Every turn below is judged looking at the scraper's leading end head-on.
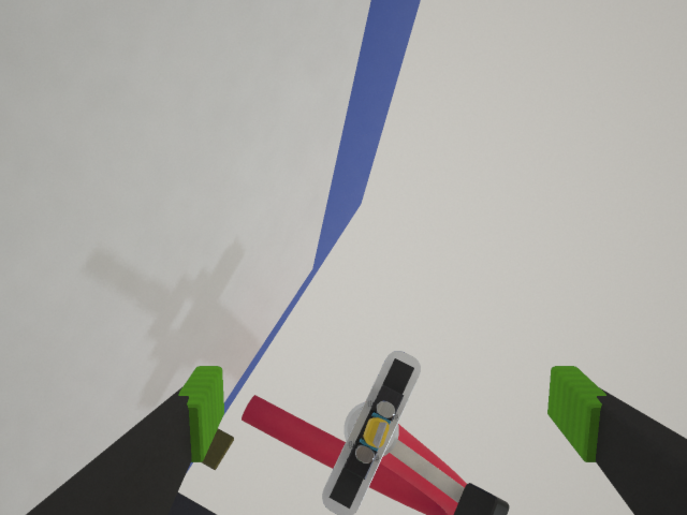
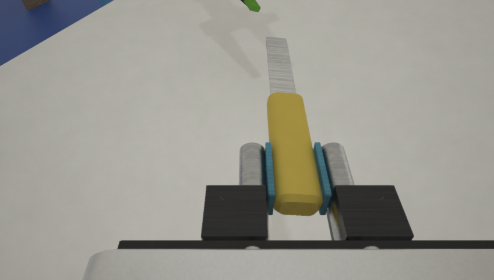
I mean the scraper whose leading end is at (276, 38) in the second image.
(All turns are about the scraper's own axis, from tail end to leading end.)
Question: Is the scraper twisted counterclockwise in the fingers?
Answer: Yes
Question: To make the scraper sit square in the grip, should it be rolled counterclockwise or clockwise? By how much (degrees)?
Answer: 6 deg clockwise
